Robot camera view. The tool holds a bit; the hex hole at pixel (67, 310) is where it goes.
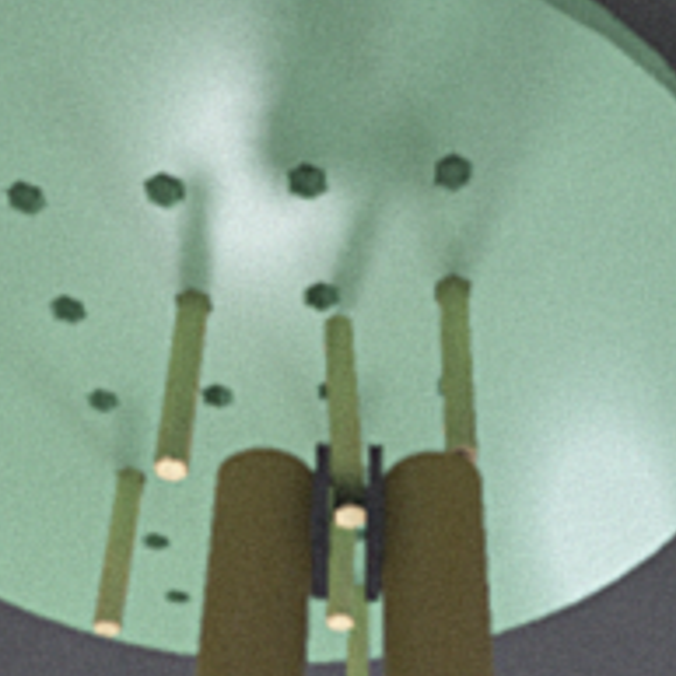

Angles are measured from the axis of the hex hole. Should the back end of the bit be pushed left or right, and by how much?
Left, 2.9°
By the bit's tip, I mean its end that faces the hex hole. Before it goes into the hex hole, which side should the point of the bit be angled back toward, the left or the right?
It should be angled back toward the right.
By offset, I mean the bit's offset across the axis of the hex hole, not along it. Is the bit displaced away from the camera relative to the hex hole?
No
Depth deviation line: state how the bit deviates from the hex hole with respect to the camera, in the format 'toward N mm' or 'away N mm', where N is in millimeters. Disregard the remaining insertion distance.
toward 7.2 mm
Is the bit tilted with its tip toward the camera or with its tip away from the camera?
It's tilted 4.5° with its tip away from the camera.
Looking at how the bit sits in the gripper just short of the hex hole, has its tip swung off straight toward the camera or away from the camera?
Its tip has swung 4.5° away from the camera.
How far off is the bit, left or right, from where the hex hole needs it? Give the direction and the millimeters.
34.9 mm right
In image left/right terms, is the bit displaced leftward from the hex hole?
No
